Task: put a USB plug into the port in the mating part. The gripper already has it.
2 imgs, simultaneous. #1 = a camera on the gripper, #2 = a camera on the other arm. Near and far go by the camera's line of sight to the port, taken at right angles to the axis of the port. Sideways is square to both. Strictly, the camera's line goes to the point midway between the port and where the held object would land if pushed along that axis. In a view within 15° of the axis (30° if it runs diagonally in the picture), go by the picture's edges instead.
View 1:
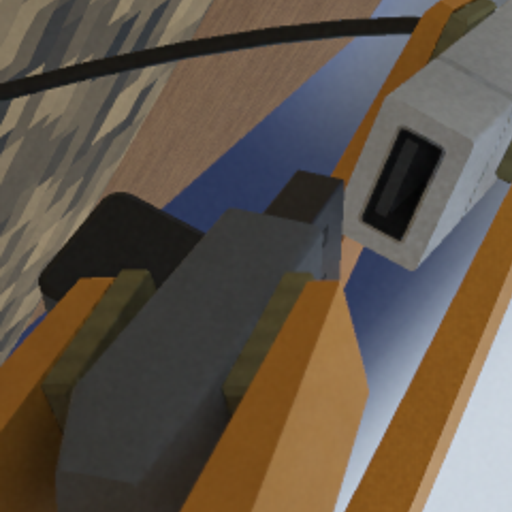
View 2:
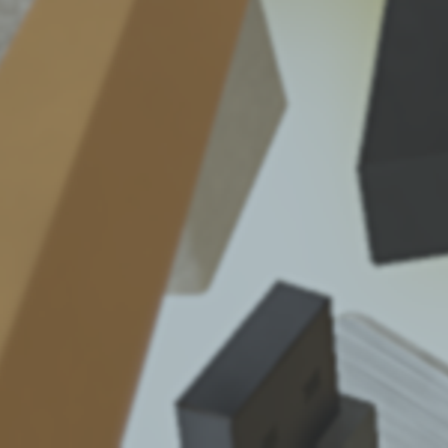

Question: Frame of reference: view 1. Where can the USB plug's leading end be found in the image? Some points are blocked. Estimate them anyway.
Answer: (319, 228)

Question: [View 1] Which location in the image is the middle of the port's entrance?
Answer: (401, 185)

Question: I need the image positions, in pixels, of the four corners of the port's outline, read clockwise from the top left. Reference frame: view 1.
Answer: (401, 126), (443, 150), (400, 242), (360, 220)

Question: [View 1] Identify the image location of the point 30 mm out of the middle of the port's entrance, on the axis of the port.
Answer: (268, 310)

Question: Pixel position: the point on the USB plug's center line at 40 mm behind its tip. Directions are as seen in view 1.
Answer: (137, 480)

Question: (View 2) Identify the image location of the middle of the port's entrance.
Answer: (173, 192)

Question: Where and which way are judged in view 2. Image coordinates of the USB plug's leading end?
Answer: (255, 346)

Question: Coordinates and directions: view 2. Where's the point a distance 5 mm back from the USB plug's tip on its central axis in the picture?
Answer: (260, 397)

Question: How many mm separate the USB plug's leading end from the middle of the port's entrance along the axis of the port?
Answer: 13.9 mm

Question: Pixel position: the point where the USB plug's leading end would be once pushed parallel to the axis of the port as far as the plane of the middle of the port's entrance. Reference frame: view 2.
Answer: (211, 198)

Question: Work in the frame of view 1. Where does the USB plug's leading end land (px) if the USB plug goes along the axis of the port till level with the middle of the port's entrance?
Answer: (376, 177)

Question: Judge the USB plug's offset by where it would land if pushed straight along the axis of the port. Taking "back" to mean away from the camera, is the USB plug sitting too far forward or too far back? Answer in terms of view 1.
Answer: too far back

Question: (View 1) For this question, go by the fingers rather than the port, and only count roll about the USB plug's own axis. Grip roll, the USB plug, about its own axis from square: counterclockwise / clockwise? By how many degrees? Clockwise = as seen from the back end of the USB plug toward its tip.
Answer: clockwise, 13 deg

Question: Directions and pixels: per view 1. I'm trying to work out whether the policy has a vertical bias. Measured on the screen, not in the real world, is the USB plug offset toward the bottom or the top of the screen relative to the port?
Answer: Top

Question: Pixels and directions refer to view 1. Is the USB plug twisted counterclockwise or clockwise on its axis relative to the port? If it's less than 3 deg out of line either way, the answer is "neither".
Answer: counterclockwise

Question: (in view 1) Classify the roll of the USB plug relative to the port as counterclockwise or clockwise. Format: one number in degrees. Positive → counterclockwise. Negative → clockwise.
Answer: +16

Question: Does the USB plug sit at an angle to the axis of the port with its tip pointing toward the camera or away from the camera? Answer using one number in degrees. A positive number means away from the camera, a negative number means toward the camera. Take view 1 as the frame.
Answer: +1

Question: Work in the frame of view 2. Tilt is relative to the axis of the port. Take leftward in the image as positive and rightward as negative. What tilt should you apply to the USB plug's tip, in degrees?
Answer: 6°

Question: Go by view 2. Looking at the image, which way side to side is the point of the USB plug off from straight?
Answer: Right
